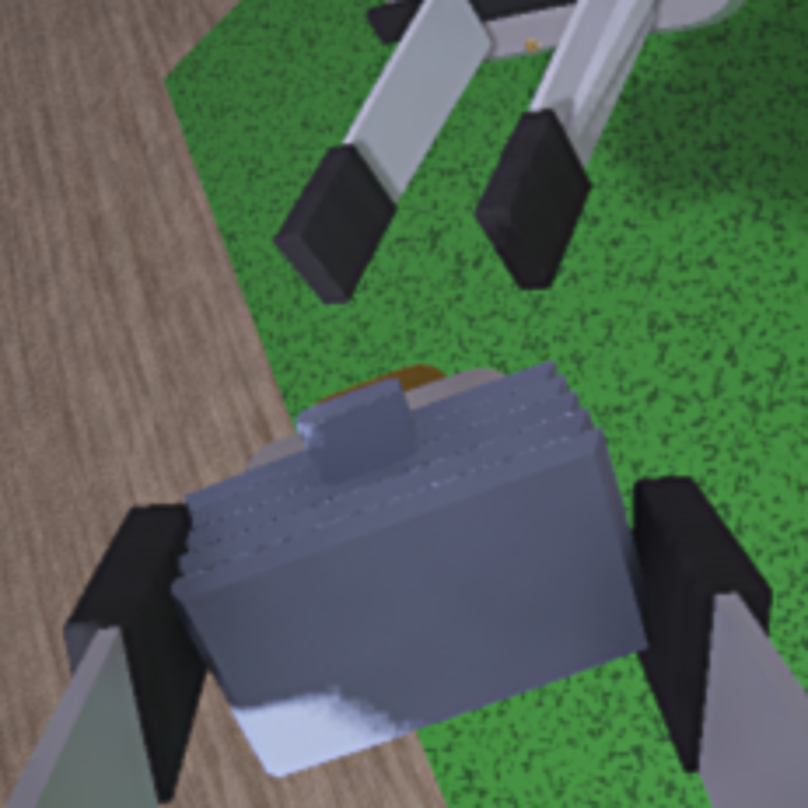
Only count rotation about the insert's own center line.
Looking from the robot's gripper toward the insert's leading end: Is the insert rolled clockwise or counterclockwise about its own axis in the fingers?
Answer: Counterclockwise
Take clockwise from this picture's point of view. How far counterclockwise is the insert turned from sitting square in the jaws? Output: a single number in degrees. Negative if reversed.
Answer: 16.5
